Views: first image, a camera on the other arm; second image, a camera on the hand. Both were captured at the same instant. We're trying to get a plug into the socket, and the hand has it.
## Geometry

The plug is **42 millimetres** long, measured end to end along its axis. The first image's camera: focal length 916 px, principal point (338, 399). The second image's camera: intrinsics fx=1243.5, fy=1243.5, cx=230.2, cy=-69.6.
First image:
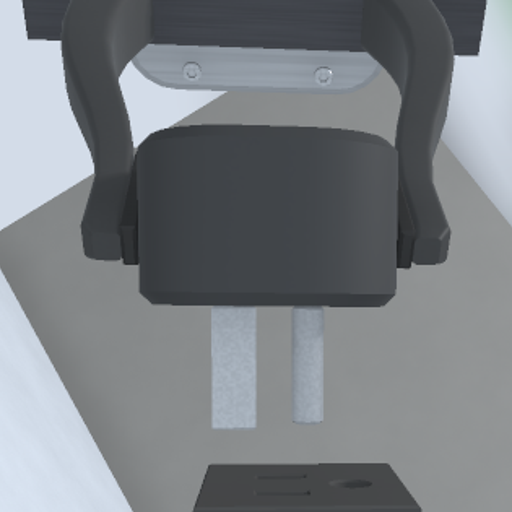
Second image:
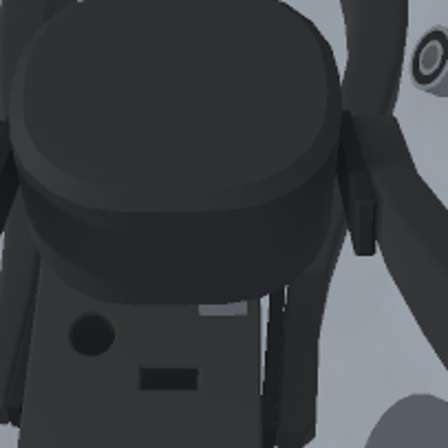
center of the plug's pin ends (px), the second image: (185, 268)
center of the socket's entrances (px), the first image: (313, 483)
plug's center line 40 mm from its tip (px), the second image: (175, 89)
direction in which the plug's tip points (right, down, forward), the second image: [0.00, 0.70, 0.71]
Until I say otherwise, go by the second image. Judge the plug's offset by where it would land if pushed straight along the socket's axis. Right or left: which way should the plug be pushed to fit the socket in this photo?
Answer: It should be pushed to the left.
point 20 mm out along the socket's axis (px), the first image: (314, 357)
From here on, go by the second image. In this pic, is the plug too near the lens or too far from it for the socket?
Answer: Too far
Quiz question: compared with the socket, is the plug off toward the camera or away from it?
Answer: Away from it
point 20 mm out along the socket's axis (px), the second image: (126, 260)
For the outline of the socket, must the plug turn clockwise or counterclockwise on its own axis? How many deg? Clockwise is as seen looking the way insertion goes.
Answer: clockwise, 1°
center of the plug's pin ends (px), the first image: (268, 423)
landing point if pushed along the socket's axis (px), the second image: (186, 305)
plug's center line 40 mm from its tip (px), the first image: (269, 153)
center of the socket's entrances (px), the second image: (135, 333)
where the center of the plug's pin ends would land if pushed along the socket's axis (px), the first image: (268, 489)
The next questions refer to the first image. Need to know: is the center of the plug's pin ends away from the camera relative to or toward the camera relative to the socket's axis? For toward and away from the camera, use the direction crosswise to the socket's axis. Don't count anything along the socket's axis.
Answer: toward
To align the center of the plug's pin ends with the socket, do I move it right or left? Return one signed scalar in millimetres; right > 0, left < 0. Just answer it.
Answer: +7
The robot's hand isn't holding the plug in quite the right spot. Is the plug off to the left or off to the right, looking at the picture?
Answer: It's off to the left.
